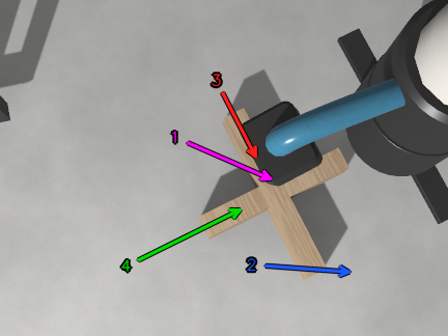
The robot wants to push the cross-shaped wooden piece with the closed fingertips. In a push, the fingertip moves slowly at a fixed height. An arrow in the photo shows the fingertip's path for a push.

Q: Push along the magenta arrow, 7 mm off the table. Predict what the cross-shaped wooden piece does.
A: It slides, and turns clockwise by about 10° (seen from above).
